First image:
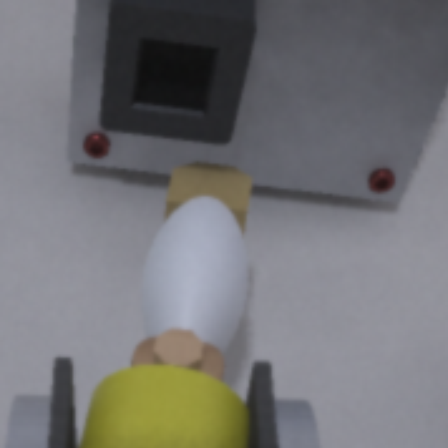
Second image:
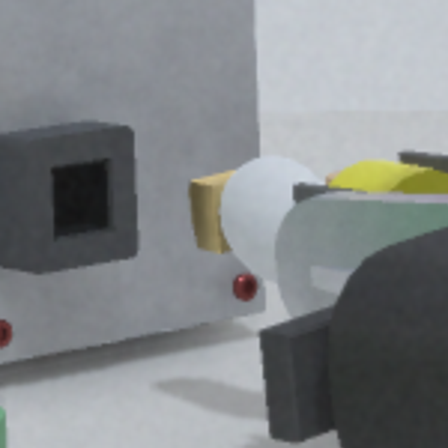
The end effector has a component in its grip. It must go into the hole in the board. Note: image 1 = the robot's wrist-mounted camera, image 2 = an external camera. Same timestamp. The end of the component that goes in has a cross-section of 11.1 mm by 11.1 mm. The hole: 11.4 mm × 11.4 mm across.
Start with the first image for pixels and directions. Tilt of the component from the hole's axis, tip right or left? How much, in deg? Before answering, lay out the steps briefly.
Tip at (214, 178)
30 mm back along its center line: (186, 329)
If it were straight, that would be at (213, 332)
The difference has a component of 26.3 px left
At about 7.69 px/mm, that's 26.3 / 7.69 = 3.4 mm
Its rear end leans asin(3.4 / 30) = 7° that way, so its tip points right
Answer: Right, 7°
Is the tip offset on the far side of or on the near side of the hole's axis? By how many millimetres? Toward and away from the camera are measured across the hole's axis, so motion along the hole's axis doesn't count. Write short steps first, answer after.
The first image: tip at (214, 178), hole at (173, 79)
The second image: tip at (203, 203), hole at (83, 199)
Let g be the gap along the axis, d the offset away from the first image's camera, and s the offset to the right in the first image
s ≈ 6.5 mm
In the first image it looks 13.3 mm out along the axis: 0.56 g + 0.83 d - 0.03 s = 13.3
In the second image it looks -2.6 mm across the axis (down is positive): 0.92 d - 0.39 s = -2.6
Solving: g = 24.2 mm, d = -0.1 mm
Answer: Near side, 0.1 mm
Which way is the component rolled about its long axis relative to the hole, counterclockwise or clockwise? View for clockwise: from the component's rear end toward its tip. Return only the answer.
Counterclockwise
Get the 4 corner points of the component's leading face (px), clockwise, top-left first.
(197, 161), (234, 166), (230, 195), (194, 191)
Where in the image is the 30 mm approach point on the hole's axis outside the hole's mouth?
(168, 206)
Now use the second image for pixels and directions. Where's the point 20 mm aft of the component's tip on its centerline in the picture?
(272, 218)
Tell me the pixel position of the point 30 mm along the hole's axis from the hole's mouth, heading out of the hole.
(196, 218)
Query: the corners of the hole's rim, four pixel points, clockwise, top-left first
(54, 170), (108, 161), (111, 228), (57, 237)
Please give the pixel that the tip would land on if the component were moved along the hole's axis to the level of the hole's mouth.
(113, 189)
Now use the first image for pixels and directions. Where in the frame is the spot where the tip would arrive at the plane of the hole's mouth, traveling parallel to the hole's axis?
(214, 78)
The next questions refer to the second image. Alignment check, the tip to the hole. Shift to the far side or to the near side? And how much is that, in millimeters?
Near side, 6.0 mm
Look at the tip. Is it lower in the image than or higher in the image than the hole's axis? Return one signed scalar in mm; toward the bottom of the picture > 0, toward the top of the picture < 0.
-2.6
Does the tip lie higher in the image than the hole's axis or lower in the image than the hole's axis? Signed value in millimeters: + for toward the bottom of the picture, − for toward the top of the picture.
-2.6
